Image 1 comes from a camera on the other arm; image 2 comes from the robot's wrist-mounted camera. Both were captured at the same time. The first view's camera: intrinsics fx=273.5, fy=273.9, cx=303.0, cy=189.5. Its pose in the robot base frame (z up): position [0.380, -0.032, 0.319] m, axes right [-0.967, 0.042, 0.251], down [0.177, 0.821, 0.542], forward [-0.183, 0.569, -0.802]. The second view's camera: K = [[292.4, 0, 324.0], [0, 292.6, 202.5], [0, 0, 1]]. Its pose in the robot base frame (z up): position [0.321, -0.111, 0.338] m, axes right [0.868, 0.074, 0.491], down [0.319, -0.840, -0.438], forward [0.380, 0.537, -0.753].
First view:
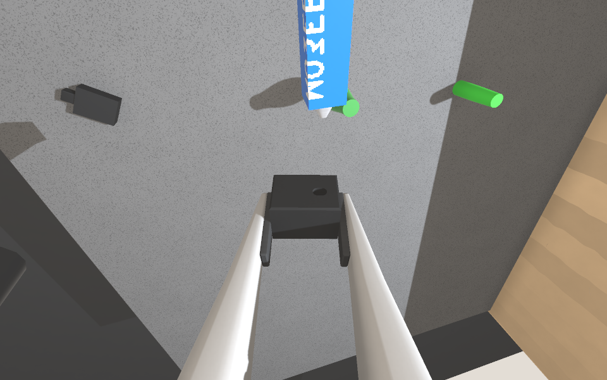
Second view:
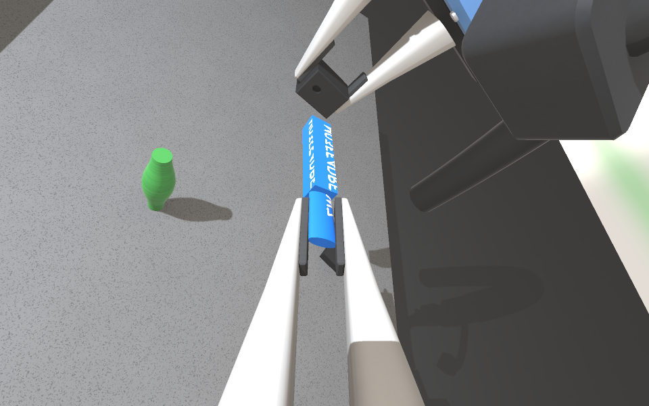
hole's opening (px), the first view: [319, 191]
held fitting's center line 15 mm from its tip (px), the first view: [323, 59]
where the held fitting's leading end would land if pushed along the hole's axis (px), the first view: [319, 191]
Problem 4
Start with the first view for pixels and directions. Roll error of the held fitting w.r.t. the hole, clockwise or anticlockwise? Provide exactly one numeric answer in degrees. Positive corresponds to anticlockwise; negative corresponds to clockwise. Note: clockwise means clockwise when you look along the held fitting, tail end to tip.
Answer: 12
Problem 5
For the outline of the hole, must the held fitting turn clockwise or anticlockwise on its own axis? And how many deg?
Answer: clockwise, 12°
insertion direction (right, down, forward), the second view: [0.00, -0.76, 0.65]
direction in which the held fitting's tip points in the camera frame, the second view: [-0.05, -0.77, 0.64]
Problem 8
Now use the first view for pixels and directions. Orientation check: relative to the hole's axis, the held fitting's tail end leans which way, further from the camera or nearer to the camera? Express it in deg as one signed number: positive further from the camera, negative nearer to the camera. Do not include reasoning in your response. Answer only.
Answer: -2
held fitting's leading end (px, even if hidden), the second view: [316, 120]
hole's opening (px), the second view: [316, 89]
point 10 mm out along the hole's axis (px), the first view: [320, 169]
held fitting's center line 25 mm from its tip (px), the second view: [318, 155]
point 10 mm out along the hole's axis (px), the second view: [316, 99]
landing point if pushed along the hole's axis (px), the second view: [316, 89]
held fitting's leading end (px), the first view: [323, 116]
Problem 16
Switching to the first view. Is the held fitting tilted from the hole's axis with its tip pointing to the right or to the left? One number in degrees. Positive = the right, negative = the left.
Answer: 2
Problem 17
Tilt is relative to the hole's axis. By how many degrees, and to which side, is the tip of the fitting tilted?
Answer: 2° to the right
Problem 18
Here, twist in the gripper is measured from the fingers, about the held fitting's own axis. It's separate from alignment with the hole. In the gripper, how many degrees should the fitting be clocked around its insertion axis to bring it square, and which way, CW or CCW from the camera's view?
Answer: 32° CCW
